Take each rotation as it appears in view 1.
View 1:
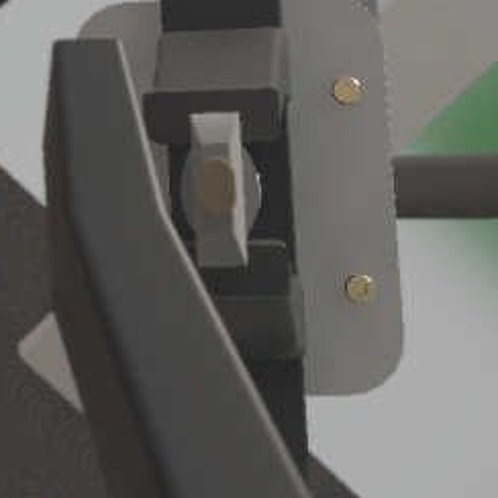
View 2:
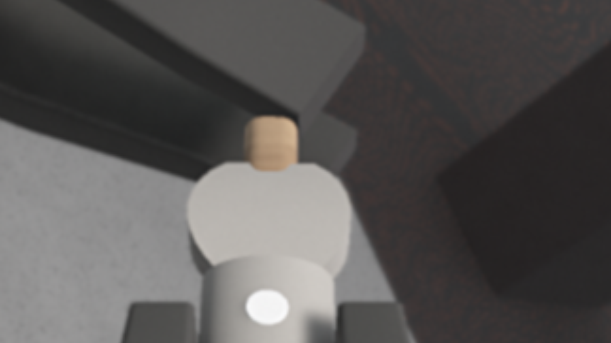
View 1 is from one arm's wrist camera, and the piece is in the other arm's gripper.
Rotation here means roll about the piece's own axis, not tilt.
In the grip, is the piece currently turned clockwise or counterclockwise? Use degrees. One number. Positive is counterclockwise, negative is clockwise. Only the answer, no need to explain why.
0
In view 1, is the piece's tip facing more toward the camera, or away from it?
toward
